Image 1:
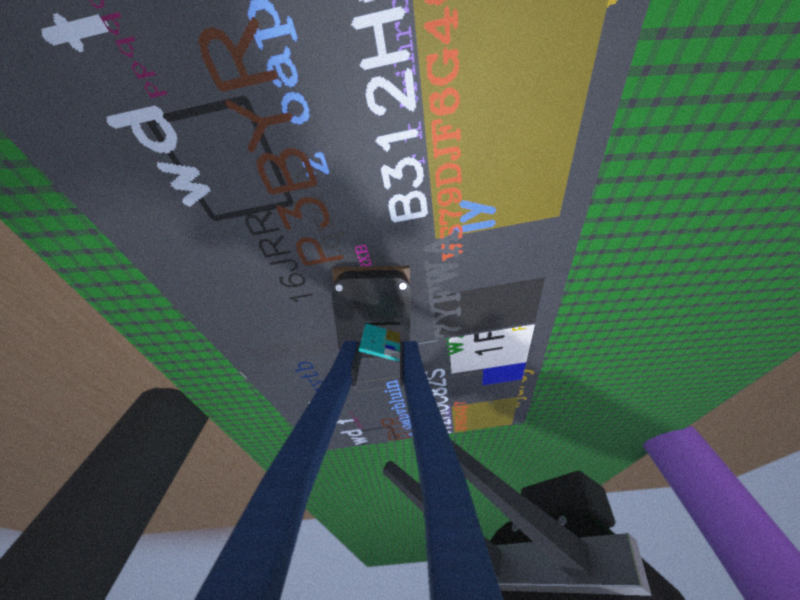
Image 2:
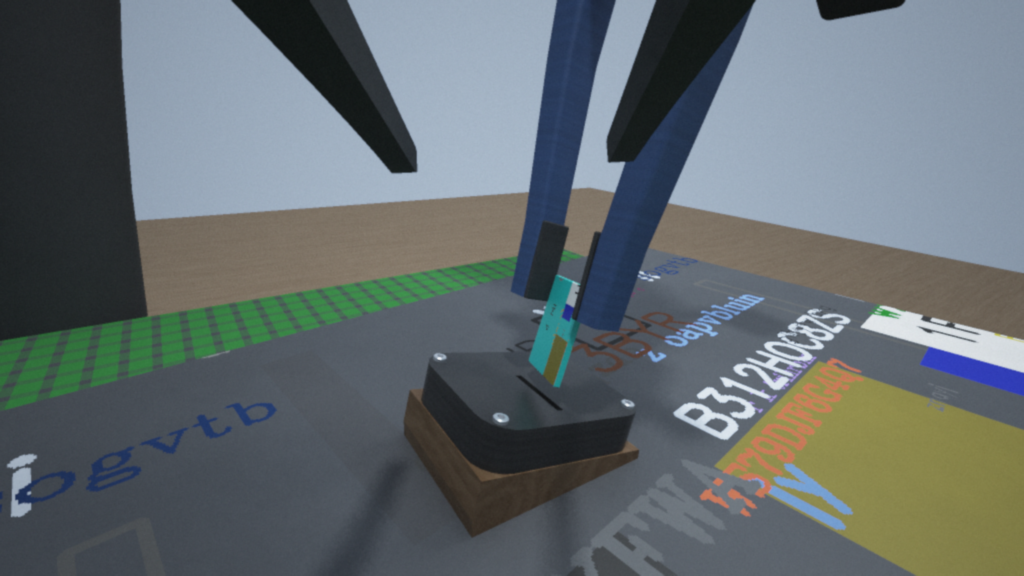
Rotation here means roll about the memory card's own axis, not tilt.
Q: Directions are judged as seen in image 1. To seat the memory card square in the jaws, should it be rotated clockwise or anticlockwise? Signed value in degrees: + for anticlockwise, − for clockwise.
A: +17.8
